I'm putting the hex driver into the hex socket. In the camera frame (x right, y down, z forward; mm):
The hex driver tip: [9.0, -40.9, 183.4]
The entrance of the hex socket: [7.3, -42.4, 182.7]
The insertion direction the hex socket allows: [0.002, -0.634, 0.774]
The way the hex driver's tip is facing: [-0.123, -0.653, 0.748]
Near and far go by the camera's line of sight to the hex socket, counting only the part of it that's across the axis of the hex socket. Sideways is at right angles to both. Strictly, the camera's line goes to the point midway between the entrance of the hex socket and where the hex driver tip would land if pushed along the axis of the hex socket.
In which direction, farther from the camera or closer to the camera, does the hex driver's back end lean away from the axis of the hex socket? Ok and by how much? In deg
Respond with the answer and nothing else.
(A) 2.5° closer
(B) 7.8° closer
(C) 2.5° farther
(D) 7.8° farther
C
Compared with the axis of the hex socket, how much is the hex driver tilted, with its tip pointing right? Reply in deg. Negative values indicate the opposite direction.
-7.0
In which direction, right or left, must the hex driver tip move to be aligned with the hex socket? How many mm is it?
1.5 mm left
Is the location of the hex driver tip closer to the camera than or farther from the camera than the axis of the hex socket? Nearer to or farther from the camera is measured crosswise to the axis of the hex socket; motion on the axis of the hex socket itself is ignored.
Farther
